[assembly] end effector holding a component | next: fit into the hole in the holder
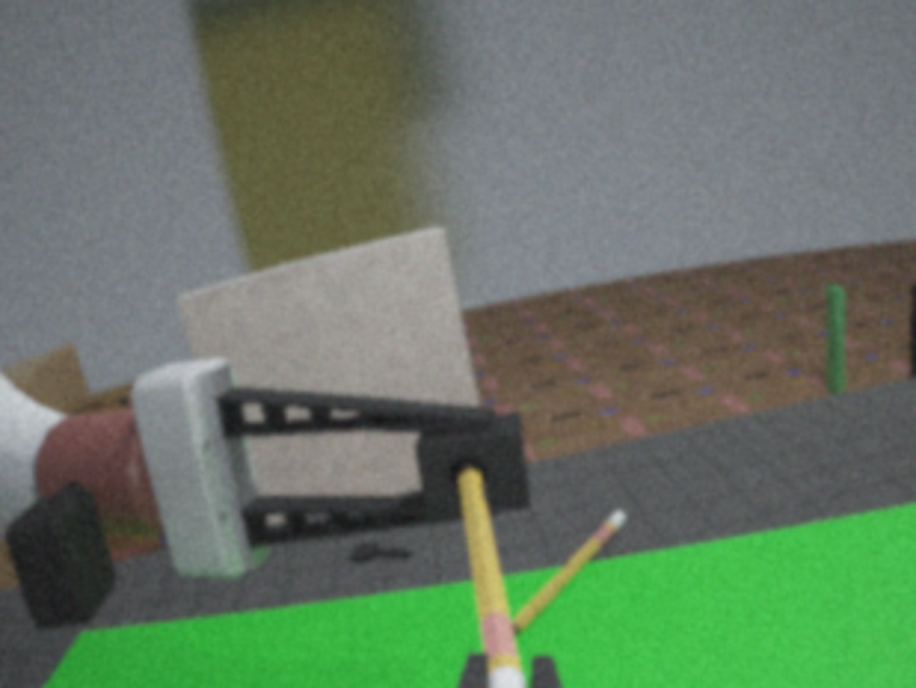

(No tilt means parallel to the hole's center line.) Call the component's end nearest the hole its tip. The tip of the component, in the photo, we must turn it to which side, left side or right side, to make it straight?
right
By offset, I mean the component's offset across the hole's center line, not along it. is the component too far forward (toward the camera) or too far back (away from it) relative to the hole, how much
too far forward, 2 mm
